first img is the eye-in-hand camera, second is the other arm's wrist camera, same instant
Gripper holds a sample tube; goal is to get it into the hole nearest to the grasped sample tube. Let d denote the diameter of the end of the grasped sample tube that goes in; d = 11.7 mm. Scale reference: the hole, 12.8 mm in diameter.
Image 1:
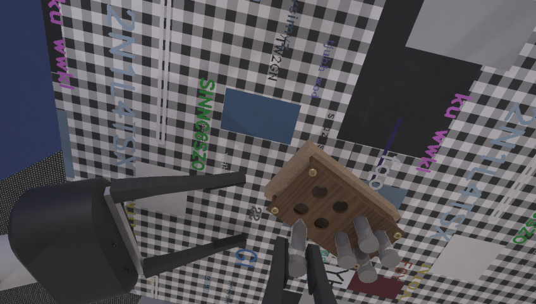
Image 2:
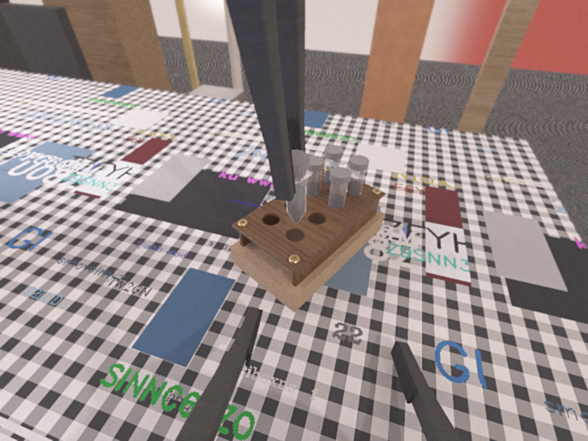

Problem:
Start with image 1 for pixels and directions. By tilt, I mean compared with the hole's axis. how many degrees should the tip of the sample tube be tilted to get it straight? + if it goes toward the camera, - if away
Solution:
+2°

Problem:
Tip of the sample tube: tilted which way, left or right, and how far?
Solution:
5° to the right

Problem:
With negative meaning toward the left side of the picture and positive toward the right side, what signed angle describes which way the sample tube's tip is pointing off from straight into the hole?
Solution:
+5°
